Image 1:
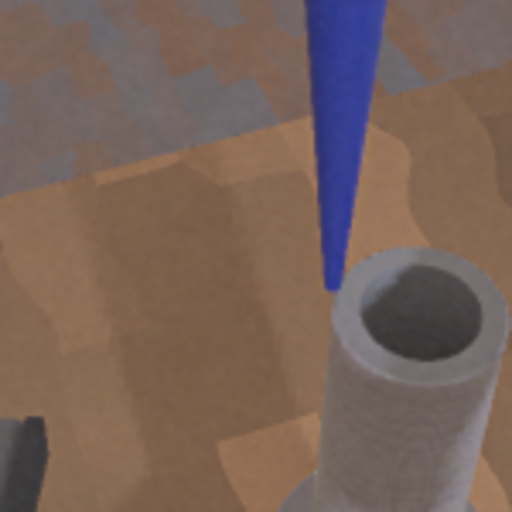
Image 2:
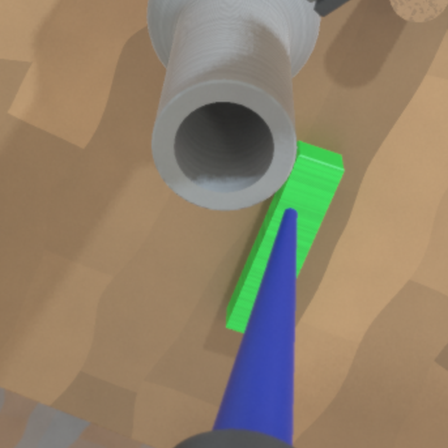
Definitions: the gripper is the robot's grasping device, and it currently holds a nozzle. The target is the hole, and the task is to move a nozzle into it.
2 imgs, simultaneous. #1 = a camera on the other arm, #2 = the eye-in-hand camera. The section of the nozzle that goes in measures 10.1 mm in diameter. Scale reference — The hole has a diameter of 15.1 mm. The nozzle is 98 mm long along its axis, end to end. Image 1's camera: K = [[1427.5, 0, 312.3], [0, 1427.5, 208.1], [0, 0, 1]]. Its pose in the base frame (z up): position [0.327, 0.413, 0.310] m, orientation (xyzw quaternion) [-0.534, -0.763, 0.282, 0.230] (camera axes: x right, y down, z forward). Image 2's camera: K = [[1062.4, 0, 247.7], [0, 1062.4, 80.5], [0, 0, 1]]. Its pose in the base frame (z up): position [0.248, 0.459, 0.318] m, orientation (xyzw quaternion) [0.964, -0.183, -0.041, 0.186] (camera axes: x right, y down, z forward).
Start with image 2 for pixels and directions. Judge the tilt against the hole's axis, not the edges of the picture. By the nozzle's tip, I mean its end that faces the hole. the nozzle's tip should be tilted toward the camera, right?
no
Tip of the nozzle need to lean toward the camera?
No
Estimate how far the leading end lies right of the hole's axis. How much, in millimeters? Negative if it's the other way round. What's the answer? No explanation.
10
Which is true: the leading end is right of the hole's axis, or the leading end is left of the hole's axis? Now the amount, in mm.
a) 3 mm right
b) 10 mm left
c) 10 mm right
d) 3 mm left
c
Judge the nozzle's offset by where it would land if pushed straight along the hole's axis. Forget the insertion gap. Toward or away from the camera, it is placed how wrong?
Too far away from the camera
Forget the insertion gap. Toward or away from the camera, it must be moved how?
Toward the camera
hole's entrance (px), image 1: (421, 311)
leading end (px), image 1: (332, 286)
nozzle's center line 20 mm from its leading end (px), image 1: (339, 143)
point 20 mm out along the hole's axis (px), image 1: (440, 200)
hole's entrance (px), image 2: (224, 147)
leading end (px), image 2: (290, 213)
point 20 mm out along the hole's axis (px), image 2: (219, 213)
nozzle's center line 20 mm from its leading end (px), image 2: (274, 307)
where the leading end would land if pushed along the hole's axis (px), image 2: (289, 187)
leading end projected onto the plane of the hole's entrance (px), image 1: (328, 329)
